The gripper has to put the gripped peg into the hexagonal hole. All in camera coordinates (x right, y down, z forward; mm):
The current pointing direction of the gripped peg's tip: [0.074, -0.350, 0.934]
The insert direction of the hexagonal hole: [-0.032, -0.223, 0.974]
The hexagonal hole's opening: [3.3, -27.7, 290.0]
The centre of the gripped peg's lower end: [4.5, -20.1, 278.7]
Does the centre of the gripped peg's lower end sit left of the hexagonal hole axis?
No

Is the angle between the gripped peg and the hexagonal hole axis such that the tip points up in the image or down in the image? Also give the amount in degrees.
Up, 8°

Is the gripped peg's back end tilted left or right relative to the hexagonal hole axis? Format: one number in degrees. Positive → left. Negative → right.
6

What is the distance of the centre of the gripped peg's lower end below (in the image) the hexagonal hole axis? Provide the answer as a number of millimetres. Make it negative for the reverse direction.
4.9
